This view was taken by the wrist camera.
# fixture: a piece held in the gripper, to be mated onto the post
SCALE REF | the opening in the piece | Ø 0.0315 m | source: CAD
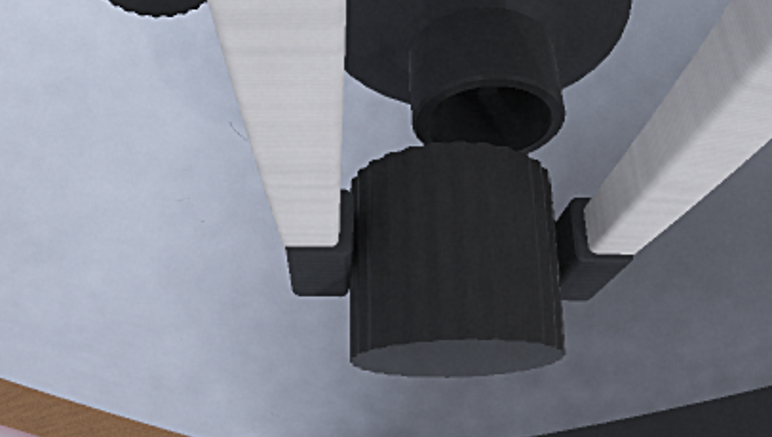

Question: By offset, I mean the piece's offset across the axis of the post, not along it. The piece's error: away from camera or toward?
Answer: Toward the camera.
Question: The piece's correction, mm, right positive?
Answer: 8.3 mm
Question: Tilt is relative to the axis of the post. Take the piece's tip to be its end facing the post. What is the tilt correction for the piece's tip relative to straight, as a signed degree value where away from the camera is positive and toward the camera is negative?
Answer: +5°
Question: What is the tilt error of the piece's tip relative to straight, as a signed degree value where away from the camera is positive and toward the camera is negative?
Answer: -5°
